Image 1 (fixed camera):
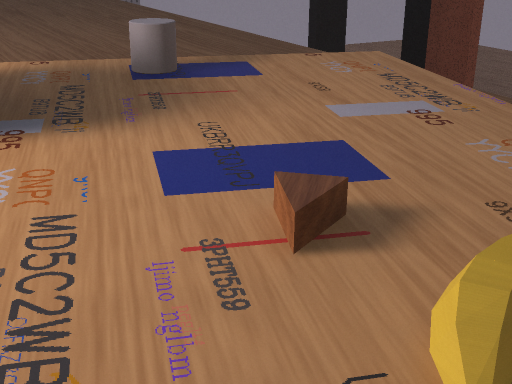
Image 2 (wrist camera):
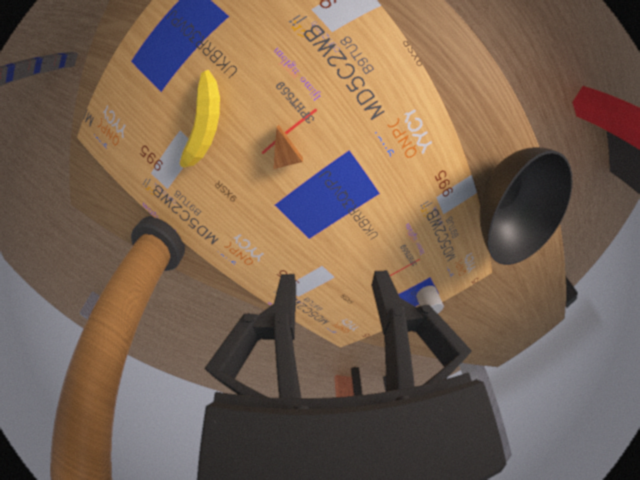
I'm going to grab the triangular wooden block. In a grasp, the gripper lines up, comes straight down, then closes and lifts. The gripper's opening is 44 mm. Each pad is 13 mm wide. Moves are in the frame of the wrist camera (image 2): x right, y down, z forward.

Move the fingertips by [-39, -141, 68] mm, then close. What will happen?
The fingers miss it, and close on air.
